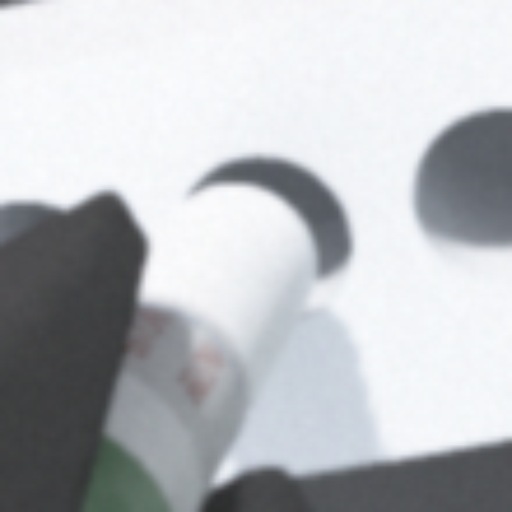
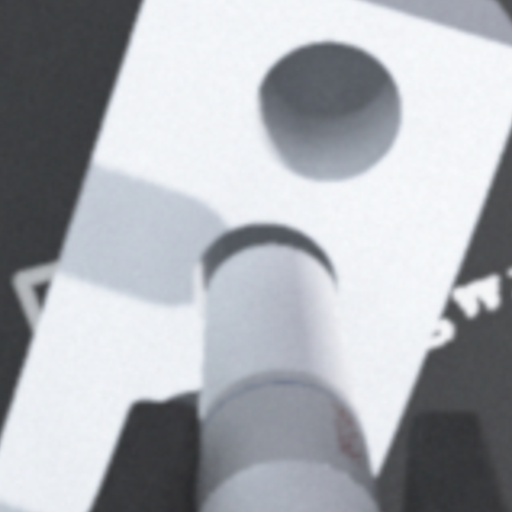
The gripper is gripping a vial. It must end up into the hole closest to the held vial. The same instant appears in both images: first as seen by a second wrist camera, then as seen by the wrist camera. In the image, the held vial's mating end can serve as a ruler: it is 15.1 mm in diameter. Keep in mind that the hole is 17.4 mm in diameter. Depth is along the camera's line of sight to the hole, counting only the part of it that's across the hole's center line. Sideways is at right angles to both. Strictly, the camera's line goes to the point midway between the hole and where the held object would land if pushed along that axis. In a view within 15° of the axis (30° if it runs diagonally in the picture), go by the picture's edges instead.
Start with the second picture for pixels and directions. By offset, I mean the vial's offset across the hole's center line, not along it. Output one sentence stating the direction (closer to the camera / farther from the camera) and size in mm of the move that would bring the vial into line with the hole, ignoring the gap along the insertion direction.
Move it 1 mm farther from the camera.
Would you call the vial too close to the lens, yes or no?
Yes
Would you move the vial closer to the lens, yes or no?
No
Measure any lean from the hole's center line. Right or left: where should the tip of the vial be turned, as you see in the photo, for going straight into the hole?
right
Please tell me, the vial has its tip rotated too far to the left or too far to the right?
Too far to the left.
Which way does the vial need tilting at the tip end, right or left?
Right
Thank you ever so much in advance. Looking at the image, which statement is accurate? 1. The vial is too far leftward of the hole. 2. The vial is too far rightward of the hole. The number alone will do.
2
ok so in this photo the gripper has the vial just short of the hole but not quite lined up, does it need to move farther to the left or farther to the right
farther to the left
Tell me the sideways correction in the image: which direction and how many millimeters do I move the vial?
Left, 1 mm
